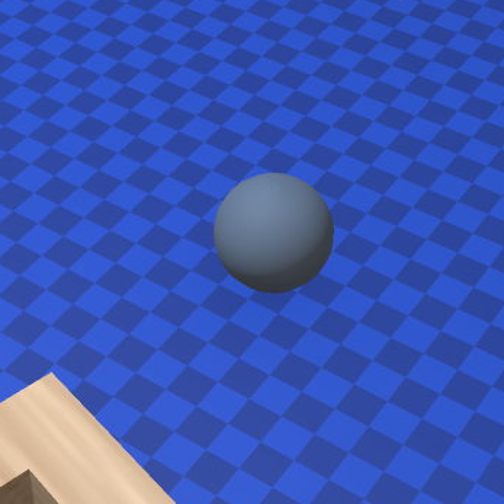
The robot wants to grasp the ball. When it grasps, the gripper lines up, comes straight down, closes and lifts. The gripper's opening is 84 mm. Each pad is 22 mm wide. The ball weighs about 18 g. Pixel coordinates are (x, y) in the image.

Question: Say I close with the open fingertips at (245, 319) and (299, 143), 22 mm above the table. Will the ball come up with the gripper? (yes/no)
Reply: yes
